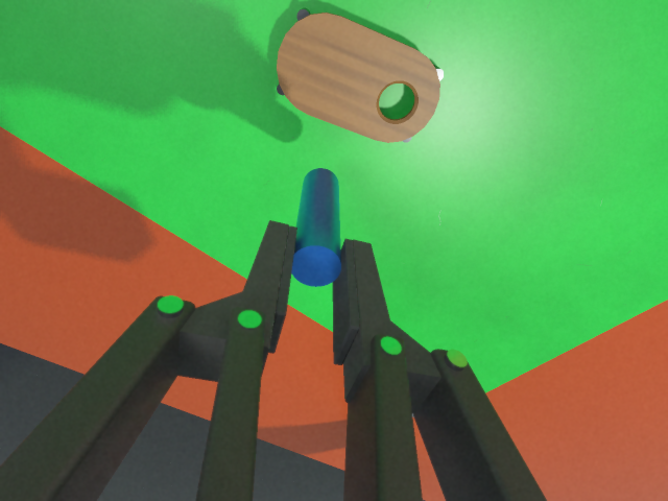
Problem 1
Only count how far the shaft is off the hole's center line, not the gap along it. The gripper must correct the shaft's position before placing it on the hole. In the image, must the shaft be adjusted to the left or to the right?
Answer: To the right

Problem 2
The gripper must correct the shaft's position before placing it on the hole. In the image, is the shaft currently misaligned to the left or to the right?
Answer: To the left

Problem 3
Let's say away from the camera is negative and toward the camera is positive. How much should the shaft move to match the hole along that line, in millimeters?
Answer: +16.4 mm
